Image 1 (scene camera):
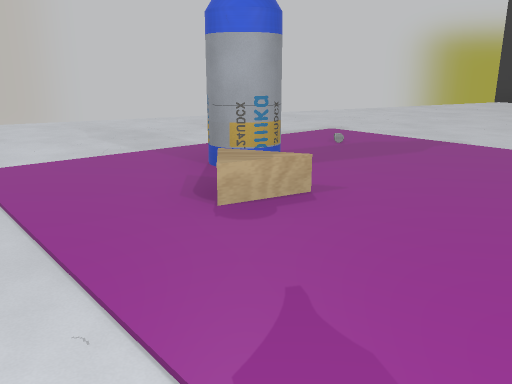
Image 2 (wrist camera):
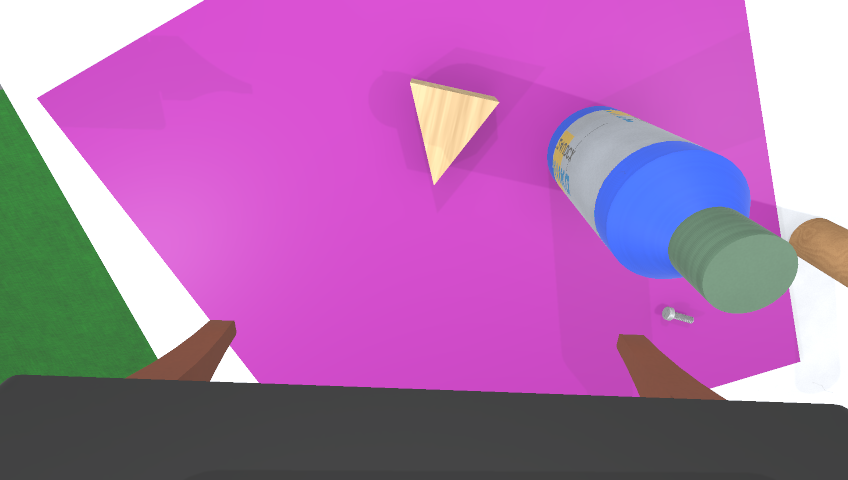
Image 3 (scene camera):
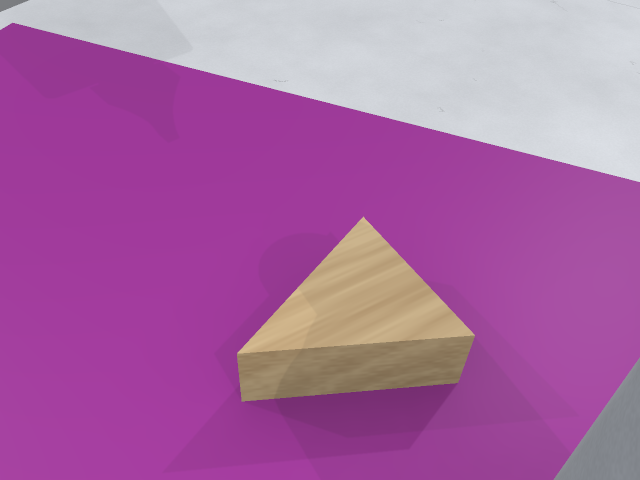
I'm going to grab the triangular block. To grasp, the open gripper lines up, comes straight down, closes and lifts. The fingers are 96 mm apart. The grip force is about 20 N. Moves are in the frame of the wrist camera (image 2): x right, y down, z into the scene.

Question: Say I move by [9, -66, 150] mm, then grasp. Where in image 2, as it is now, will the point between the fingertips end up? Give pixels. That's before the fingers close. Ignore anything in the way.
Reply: [440, 166]

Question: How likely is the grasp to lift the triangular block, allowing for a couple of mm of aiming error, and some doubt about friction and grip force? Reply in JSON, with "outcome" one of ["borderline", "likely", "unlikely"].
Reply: {"outcome": "borderline"}

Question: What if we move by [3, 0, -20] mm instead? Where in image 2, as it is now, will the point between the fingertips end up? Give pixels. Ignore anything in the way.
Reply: [440, 353]

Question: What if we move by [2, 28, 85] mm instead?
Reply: [430, 357]

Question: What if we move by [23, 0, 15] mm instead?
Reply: [505, 322]

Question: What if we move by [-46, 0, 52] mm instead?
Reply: [300, 304]
